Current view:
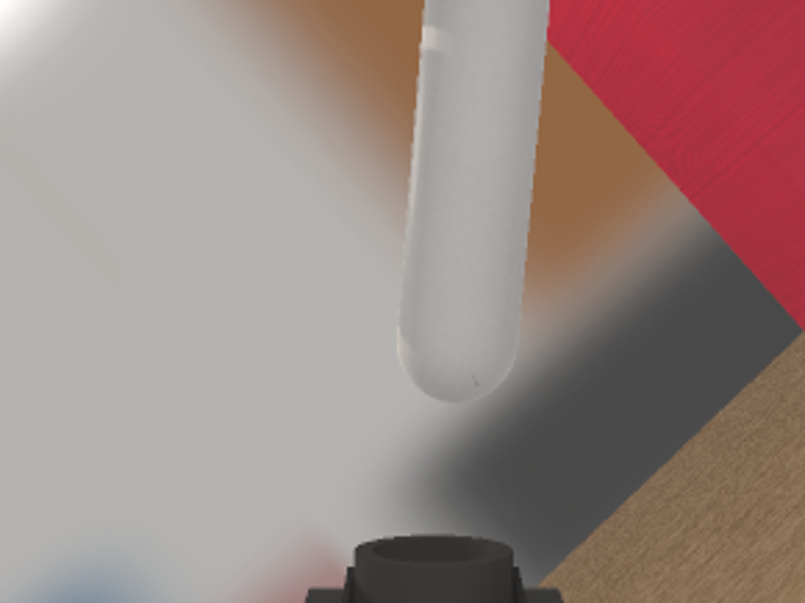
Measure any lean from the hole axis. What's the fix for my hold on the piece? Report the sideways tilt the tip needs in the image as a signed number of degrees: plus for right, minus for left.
5°
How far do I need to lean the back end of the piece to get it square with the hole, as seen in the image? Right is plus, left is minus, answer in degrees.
-5°
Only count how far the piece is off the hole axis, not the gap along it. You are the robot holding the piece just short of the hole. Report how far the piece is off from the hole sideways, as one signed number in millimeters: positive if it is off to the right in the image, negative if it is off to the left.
+2 mm
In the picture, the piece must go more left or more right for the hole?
More left
